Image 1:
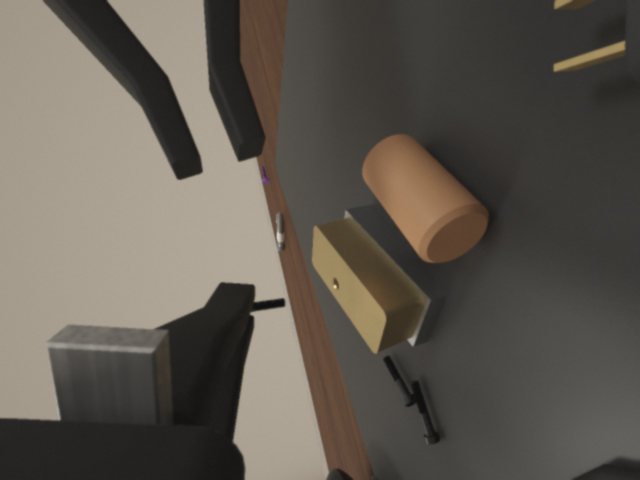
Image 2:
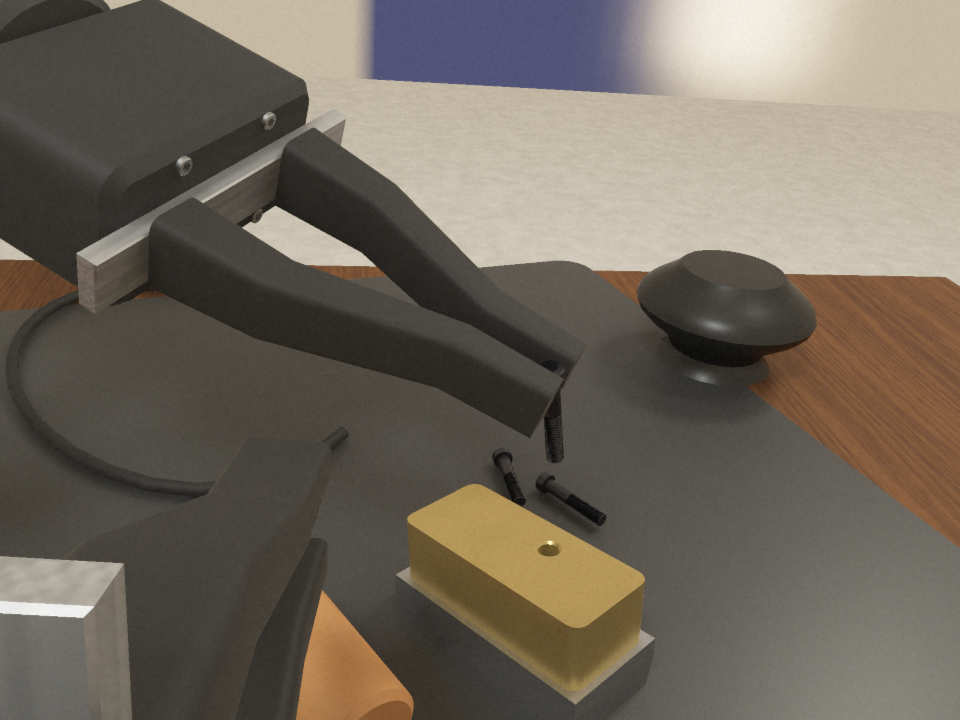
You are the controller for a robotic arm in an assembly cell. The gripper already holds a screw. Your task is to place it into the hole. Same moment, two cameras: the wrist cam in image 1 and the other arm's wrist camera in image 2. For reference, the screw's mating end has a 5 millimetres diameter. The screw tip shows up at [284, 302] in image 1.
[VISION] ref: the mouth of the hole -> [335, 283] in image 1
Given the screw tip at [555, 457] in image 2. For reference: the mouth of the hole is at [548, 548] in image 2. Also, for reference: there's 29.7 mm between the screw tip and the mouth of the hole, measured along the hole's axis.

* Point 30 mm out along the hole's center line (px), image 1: [283, 301]
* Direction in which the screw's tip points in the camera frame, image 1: [0.90, -0.06, 0.44]
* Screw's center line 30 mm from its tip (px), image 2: [549, 368]
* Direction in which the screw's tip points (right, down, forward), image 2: [0.10, 0.83, 0.55]
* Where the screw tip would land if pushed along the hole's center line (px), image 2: [551, 547]
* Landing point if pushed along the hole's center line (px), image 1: [335, 285]
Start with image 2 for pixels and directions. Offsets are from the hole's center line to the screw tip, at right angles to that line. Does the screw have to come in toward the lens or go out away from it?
in
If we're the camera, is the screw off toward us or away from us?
away from us
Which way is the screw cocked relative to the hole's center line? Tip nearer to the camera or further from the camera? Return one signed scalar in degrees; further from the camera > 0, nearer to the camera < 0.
+11
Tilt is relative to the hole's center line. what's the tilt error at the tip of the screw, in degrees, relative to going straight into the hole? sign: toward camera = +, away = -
-11°
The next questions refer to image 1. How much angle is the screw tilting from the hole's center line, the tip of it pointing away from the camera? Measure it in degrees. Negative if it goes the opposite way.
+6
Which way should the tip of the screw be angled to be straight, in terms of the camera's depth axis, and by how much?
Toward the camera, 6°
